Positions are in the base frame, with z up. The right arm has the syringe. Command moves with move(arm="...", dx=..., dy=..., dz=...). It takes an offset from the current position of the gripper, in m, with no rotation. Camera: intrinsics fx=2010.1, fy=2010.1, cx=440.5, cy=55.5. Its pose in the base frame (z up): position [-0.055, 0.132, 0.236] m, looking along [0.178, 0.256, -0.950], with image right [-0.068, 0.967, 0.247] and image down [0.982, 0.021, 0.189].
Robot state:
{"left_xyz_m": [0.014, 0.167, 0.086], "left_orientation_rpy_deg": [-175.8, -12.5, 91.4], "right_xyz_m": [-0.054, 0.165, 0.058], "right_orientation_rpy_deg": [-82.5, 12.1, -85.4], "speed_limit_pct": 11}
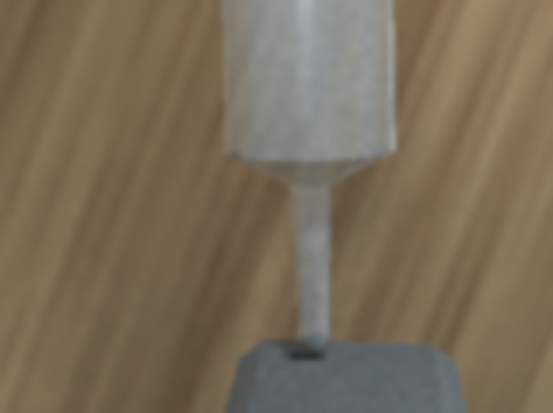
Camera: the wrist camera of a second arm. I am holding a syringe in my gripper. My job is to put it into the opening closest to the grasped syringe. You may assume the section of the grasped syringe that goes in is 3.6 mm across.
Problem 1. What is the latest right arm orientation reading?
[-82.5, 12.1, -85.4]
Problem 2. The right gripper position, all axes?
[-0.054, 0.165, 0.058]
